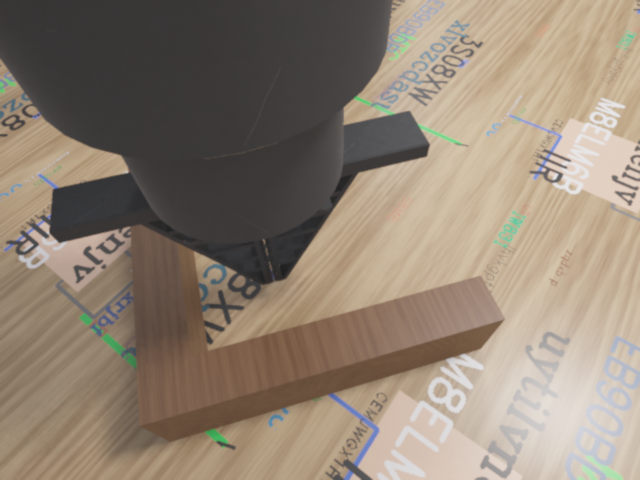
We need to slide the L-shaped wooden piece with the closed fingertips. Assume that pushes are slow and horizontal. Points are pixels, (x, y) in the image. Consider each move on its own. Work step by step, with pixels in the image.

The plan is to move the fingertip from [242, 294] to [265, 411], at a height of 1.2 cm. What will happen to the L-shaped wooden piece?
Center of mass: [246, 308]
Looking along the push, its line passes 0.1 cm right of the center of mass.
That leaves almost no lever to turn it.
Answer: It slides along with almost no turn.

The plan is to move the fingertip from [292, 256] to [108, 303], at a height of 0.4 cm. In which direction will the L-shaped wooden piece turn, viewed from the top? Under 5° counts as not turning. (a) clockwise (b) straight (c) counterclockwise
Center of mass: [246, 308]
Looking along the push, its line passes 2.4 cm right of the center of mass.
Pushing on the right turns it counterclockwise.
Answer: c

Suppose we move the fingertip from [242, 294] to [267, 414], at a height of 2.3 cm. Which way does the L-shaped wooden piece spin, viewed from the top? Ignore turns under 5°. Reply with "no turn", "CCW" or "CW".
Center of mass: [246, 308]
The line of the push goes through the center of mass.
That leaves almost no lever to turn it.
Answer: no turn

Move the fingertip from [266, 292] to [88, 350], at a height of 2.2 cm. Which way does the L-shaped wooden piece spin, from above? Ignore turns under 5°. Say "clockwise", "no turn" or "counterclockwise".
Center of mass: [246, 308]
The line of the push goes through the center of mass.
That leaves almost no lever to turn it.
Answer: no turn

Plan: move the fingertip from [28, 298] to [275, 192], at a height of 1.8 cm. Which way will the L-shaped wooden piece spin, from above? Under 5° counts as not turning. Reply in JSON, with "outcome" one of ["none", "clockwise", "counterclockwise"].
Center of mass: [246, 308]
Looking along the push, its line passes 4.4 cm left of the center of mass.
Pushing on the left turns it clockwise.
Answer: {"outcome": "clockwise"}

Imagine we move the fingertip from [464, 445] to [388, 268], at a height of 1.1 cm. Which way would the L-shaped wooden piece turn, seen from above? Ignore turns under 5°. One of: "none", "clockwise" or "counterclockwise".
Center of mass: [246, 308]
Looking along the push, its line passes 5.9 cm right of the center of mass.
Pushing on the right turns it counterclockwise.
Answer: counterclockwise

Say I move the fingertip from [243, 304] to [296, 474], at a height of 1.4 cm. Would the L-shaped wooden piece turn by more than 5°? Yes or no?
Center of mass: [246, 308]
Looking along the push, its line passes 0.1 cm right of the center of mass.
That leaves almost no lever to turn it.
Answer: No

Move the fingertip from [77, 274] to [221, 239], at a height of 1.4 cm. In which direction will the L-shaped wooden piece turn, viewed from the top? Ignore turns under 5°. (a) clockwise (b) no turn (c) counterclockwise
Center of mass: [246, 308]
Looking along the push, its line passes 3.5 cm left of the center of mass.
Pushing on the left turns it clockwise.
Answer: a
